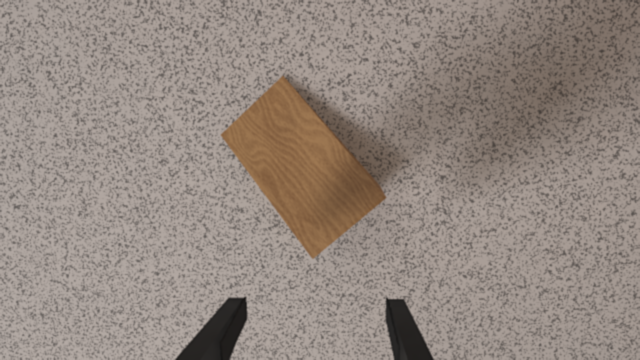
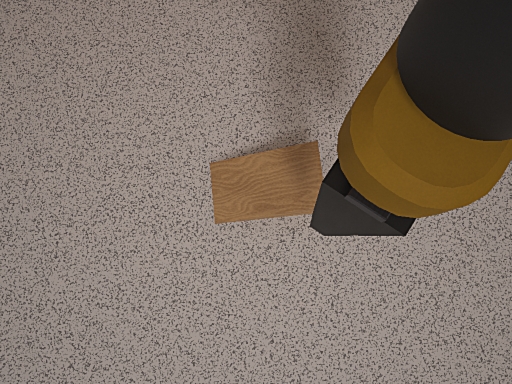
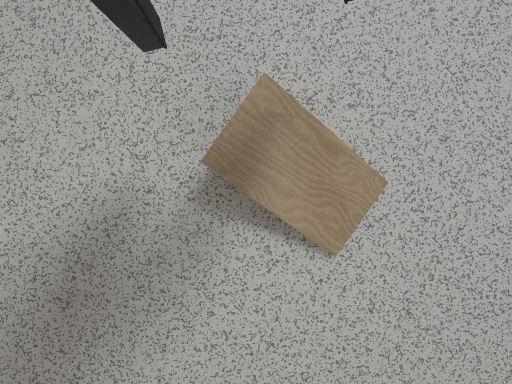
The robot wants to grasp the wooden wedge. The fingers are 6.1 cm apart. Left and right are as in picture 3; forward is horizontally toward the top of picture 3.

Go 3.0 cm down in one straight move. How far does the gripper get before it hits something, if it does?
All the way
